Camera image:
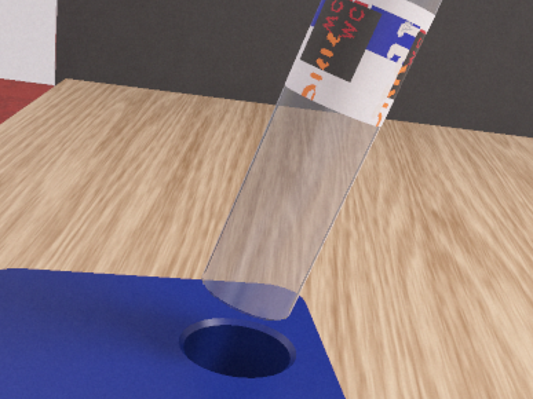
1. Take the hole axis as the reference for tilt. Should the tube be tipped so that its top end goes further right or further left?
left

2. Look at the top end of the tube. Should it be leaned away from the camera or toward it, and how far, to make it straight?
Toward the camera, 7 degrees

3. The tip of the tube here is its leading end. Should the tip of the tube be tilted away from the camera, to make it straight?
Yes

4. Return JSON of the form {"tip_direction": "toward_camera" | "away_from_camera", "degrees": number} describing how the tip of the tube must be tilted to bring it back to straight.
{"tip_direction": "away_from_camera", "degrees": 7}
